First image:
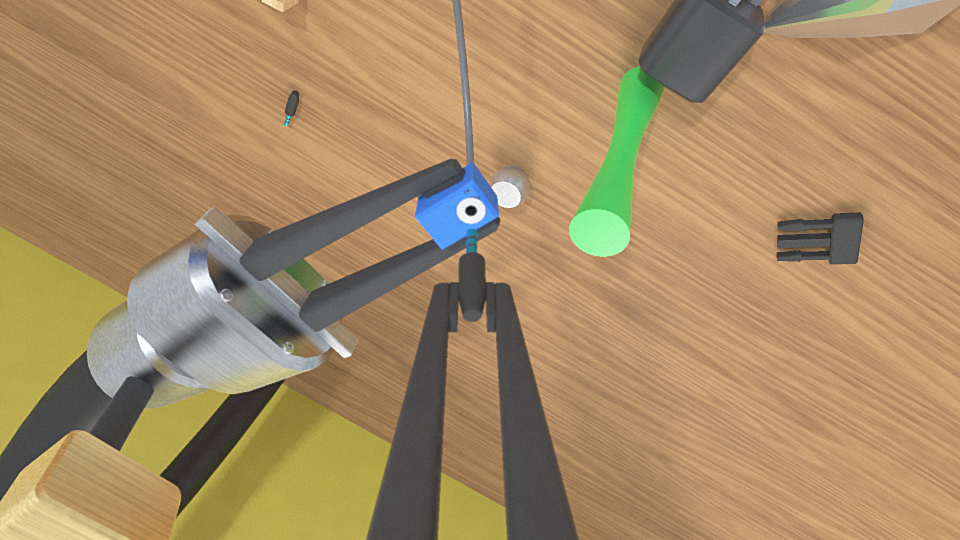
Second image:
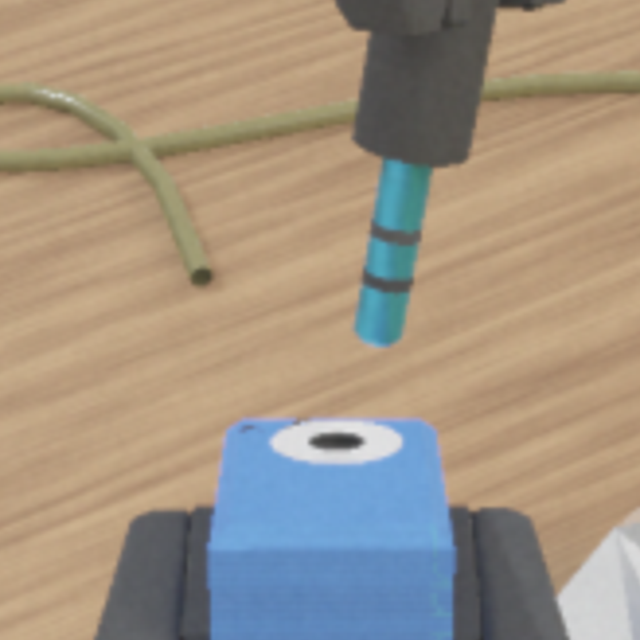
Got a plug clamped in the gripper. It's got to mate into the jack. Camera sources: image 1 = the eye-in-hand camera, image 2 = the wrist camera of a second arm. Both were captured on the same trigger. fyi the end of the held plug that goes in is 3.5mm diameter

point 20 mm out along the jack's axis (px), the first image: (470, 241)
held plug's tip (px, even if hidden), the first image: (471, 231)
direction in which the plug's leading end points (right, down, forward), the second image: [-0.16, 0.89, 0.42]
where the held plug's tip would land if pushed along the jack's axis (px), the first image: (471, 219)
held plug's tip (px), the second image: (376, 339)
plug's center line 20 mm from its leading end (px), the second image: (426, 59)
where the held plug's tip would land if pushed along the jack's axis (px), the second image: (376, 449)
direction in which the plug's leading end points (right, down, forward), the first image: [-0.01, -0.70, 0.71]
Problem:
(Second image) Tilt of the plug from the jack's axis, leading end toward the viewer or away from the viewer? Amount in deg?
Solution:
away, 6°
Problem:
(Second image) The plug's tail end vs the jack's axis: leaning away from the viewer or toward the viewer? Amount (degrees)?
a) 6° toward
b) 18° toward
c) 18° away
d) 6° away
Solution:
a
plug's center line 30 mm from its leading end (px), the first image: (472, 301)
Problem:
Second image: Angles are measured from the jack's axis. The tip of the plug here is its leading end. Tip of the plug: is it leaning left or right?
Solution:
Left.
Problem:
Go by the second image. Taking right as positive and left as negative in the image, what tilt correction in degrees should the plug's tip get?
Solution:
9°
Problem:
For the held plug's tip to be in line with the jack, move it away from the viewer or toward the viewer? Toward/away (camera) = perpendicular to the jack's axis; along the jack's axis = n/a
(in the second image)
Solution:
away
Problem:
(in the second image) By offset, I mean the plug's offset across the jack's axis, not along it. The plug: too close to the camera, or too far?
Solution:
Too close
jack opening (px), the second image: (336, 441)
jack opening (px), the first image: (471, 210)
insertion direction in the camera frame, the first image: [-0.01, -0.56, 0.83]
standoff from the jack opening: 8.0 mm
